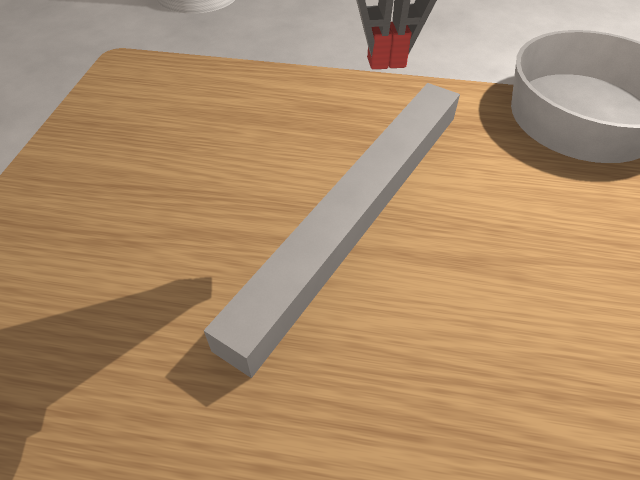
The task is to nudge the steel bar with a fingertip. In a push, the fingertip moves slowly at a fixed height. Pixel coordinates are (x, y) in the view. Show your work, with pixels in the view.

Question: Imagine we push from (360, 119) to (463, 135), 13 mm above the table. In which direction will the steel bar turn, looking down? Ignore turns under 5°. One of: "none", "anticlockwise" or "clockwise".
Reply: Center of mass: (357, 200)
Looking along the push, its line passes 83 mm left of the center of mass.
Pushing on the left turns it clockwise.
Answer: clockwise
